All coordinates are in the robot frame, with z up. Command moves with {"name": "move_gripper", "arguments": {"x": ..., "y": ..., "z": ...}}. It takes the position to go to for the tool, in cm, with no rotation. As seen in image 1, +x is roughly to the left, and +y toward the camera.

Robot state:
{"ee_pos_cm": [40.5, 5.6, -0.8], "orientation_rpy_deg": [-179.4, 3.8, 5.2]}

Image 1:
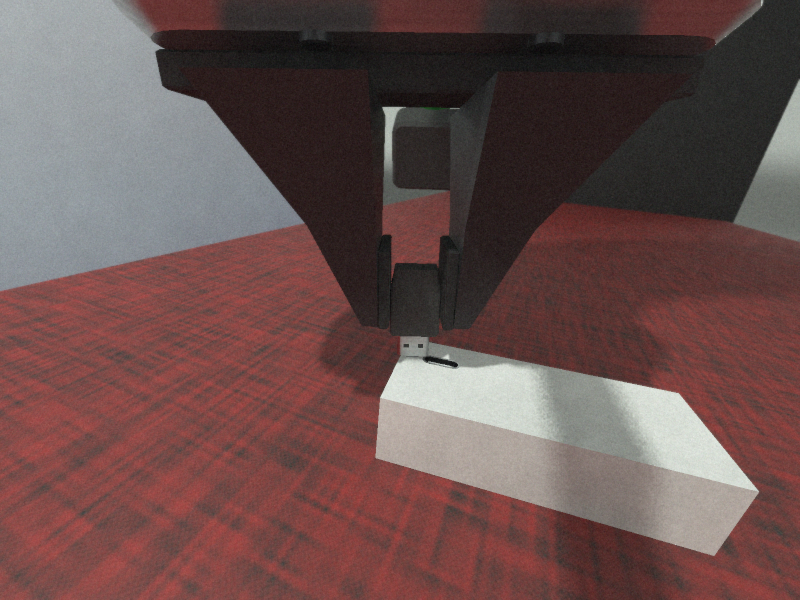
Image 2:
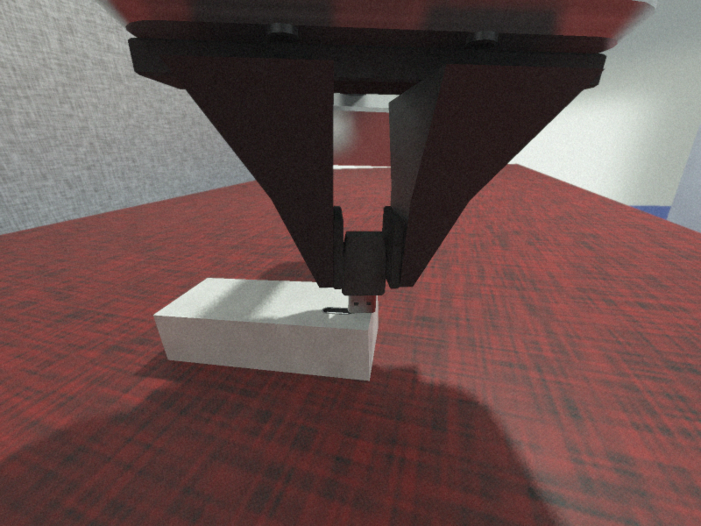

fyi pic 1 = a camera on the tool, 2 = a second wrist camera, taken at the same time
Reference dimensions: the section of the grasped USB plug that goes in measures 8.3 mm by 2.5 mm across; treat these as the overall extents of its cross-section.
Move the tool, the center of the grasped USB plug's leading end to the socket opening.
{"name": "move_gripper", "arguments": {"x": 39.7, "y": 5.7, "z": -0.8}}
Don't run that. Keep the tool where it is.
{"name": "move_gripper", "arguments": {"x": 40.5, "y": 5.6, "z": -0.8}}
